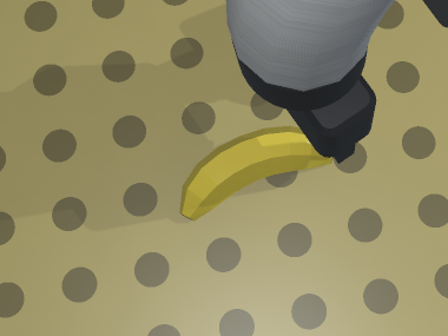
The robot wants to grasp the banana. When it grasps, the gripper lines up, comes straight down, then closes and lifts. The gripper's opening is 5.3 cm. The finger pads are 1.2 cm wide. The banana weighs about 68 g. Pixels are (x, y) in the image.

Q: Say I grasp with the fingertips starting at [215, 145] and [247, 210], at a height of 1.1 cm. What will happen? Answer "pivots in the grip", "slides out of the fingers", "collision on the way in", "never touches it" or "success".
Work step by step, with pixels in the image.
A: Way in: clear.
The fingers overlap it by 1.9 cm from their tips.
Width at the pads: 3.5 cm
Once gripped, the pads press on it about 5° from head-on.
Weight: about 68 g
Center of mass: [251, 163], 1.7 cm horizontally from the middle of where it's gripped
The pads can hold that.
Answer: success
